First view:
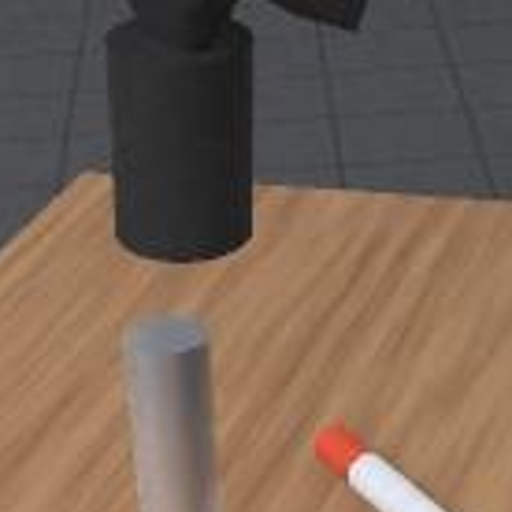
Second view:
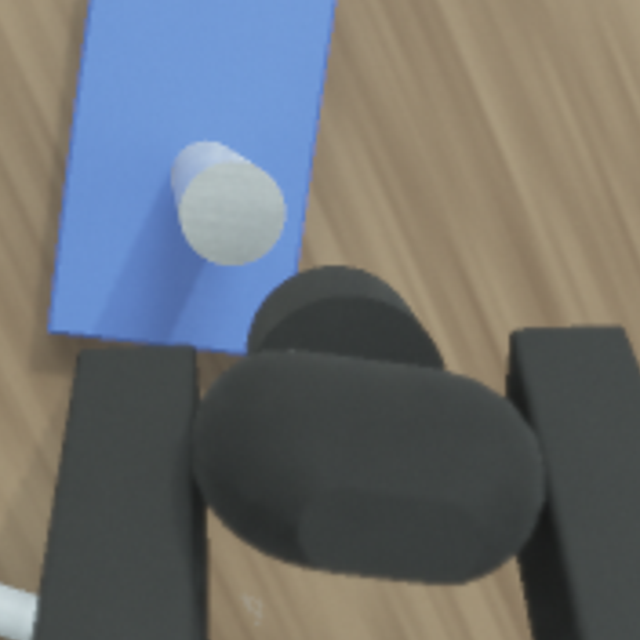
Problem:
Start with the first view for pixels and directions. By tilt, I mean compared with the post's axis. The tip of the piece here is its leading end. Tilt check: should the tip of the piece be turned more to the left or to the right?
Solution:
right

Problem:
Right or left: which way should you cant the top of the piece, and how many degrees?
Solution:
Left, 3 degrees

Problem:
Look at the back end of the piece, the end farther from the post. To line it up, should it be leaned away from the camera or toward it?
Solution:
Away

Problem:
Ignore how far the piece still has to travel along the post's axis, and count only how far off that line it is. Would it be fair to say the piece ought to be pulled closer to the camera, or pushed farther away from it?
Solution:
pulled

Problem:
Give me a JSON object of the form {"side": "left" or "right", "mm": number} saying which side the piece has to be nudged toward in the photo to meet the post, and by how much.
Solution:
{"side": "left", "mm": 3.0}

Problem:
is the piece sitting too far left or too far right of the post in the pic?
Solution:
too far right
